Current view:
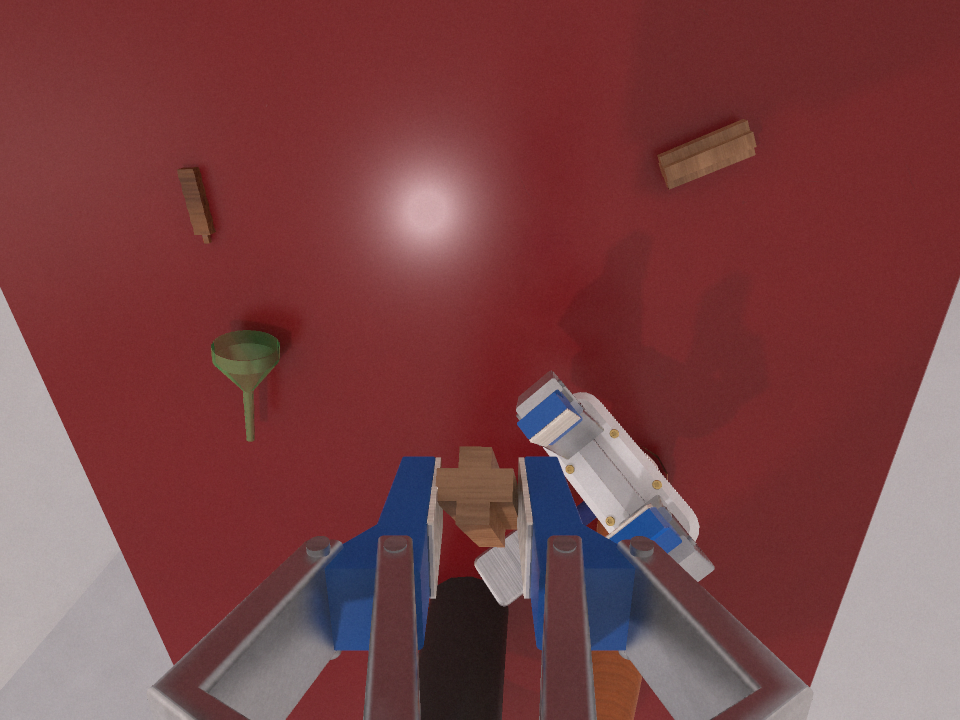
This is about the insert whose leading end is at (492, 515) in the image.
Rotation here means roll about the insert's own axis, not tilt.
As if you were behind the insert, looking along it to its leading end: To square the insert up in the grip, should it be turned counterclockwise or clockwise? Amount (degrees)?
counterclockwise, 2.3°
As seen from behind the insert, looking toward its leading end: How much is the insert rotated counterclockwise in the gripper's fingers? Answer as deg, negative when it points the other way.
-2.3
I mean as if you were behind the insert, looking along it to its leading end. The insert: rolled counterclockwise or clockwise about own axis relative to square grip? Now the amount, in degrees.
clockwise, 2.3°
